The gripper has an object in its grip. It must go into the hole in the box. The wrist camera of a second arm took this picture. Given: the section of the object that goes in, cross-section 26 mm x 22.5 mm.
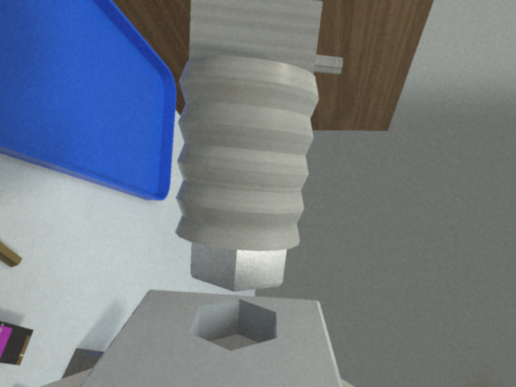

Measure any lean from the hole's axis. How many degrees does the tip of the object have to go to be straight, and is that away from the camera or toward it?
5°, away from the camera
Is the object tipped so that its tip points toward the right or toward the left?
Its tip points toward the left.
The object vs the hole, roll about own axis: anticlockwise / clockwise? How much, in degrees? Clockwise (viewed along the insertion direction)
0°
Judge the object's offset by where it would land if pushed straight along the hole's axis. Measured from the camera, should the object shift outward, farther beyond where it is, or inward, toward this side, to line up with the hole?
Outward
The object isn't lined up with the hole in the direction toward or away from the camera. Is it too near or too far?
Too near
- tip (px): x=238, y=273
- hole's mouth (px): x=235, y=321
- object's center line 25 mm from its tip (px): x=246, y=176
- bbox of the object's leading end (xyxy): [193, 260, 279, 291]
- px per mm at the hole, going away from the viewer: 1.9
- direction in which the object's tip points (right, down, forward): [-0.10, 0.95, 0.28]
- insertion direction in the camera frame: [-0.07, 0.93, 0.36]
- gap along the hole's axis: 17.1 mm
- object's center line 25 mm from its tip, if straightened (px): x=242, y=177
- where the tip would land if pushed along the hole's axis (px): x=235, y=329
